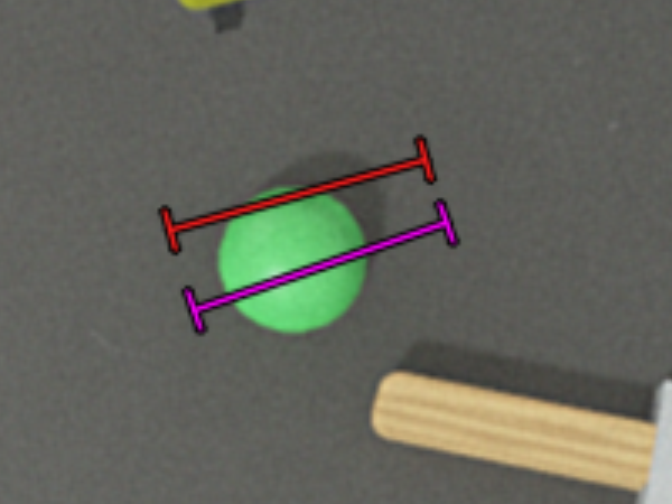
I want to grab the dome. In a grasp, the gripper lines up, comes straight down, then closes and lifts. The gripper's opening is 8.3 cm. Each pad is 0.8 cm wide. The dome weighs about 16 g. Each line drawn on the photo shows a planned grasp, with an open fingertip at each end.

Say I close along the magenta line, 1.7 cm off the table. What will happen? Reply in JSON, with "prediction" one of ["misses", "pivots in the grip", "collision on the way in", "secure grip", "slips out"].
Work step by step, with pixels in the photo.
Open fingertips: [194, 310] and [446, 222]
Way in: clear.
The fingers overlap it by 0.5 cm from their tips.
They meet a corner or a slope.
That's too steep for friction to hold.
Answer: {"prediction": "slips out"}
